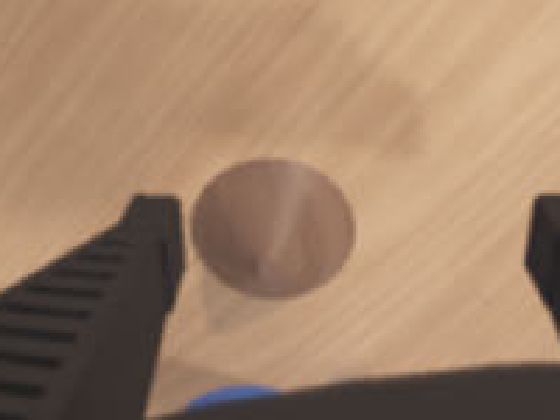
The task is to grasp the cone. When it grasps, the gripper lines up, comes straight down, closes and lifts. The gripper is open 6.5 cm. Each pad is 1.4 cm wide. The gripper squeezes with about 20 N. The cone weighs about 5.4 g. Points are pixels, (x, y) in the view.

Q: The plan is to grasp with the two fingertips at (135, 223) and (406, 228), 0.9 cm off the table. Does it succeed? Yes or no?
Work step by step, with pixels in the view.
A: Way in: clear.
The fingers overlap it by 0.9 cm from their tips.
They meet a corner or a slope.
That's too steep for friction to hold.
Answer: No
